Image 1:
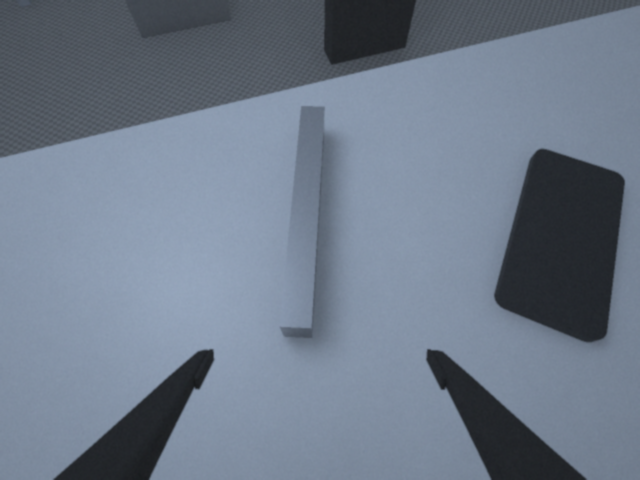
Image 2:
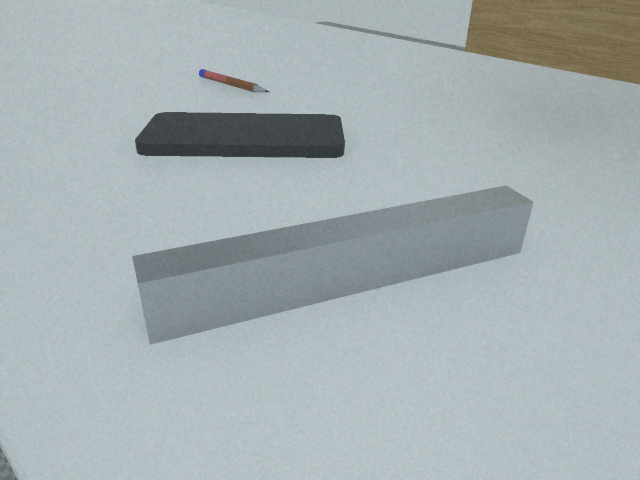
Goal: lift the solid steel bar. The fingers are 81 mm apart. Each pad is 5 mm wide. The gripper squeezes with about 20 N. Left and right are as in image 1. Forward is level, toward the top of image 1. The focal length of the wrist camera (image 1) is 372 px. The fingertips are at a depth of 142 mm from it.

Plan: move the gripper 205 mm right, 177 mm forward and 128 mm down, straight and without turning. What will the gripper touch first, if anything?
The phone
